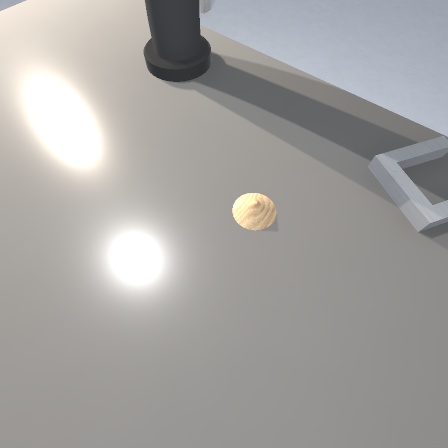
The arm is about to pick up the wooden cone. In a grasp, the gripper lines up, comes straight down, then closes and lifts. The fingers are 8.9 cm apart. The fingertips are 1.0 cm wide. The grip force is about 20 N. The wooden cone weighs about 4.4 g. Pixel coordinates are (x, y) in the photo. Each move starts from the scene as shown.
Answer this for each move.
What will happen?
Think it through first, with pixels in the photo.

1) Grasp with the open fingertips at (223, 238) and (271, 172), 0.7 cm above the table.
Way in: clear.
The fingers overlap it by 0.7 cm from their tips.
They meet a corner or a slope.
That's too steep for friction to hold.
Answer: It slips out of the fingers as they lift.

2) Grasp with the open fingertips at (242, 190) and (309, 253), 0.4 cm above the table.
Way in: clear.
The fingers overlap it by 1.1 cm from their tips.
They meet a corner or a slope.
That's too steep for friction to hold.
Answer: It slips out of the fingers as they lift.
